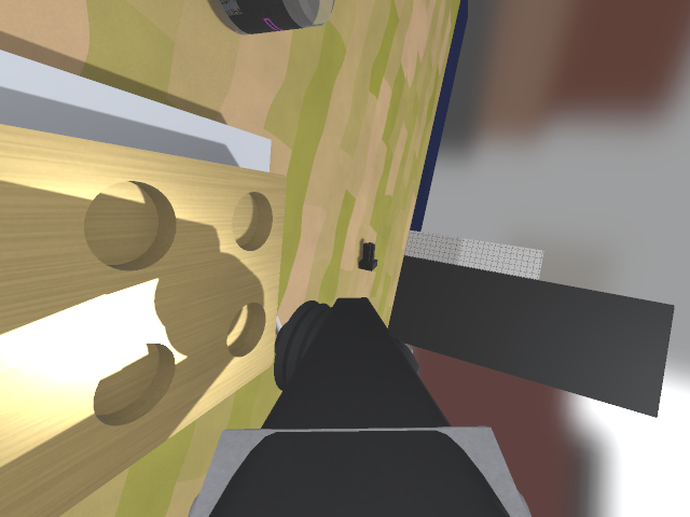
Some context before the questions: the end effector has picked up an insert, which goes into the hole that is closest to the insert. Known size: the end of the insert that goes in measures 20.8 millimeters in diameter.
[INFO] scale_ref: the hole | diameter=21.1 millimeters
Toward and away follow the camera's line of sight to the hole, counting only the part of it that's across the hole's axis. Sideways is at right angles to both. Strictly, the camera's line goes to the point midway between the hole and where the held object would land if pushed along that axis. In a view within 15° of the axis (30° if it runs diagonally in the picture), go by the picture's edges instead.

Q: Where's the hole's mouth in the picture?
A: (247, 329)
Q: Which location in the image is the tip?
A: (285, 339)
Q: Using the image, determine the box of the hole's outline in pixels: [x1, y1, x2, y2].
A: [227, 302, 265, 357]
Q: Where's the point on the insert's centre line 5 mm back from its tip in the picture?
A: (297, 343)
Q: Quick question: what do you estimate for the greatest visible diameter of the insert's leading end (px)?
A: 39 px
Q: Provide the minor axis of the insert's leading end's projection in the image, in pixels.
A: 18 px
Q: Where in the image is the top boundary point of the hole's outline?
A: (258, 303)
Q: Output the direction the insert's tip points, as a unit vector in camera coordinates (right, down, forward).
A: [-0.90, -0.18, 0.39]
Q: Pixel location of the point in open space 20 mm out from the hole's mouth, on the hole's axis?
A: (292, 344)
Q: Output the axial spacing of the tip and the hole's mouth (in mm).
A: 15 mm
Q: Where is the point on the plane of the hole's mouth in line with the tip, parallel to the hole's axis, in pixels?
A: (252, 327)
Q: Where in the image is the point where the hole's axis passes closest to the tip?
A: (281, 341)
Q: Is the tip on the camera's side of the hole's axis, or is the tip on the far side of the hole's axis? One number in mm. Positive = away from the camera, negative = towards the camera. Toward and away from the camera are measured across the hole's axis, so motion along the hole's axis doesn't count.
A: +3
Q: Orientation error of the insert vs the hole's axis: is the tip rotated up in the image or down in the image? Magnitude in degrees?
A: 0.0°
